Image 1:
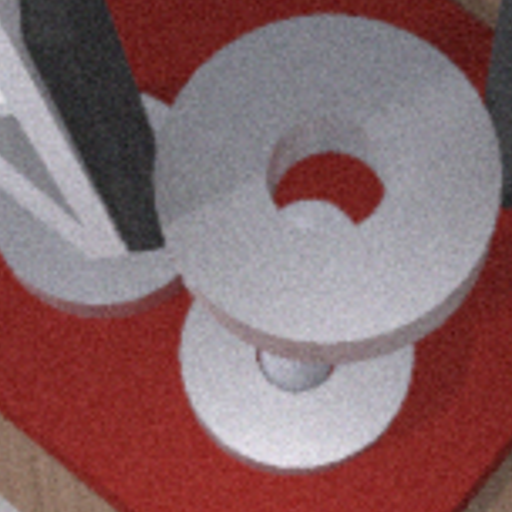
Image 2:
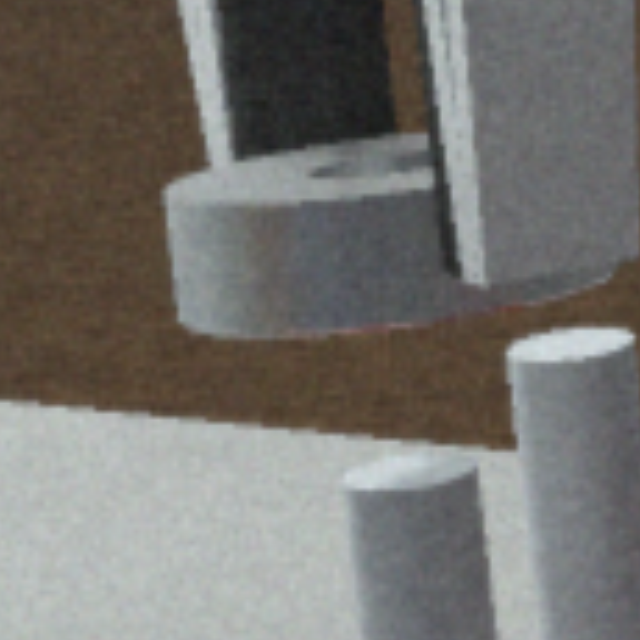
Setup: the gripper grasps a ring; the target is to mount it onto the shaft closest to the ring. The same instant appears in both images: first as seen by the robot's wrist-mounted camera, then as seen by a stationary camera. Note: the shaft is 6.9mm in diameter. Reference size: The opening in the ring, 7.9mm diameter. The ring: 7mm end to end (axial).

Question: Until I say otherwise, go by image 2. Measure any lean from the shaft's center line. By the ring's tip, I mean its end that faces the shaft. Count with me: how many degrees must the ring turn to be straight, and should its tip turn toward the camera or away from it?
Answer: 4 degrees, away from the camera.
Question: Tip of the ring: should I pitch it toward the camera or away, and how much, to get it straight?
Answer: Away, 4°
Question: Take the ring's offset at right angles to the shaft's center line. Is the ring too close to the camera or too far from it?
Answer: Too close
